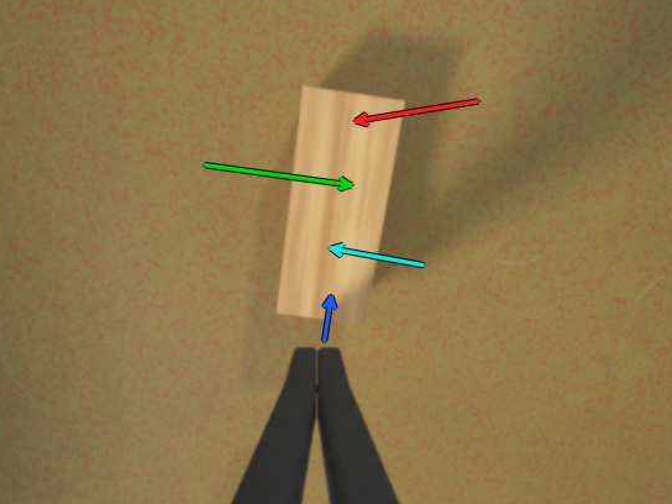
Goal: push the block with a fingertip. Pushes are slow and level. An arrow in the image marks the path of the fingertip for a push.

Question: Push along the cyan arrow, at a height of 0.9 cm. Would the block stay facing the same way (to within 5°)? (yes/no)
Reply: no
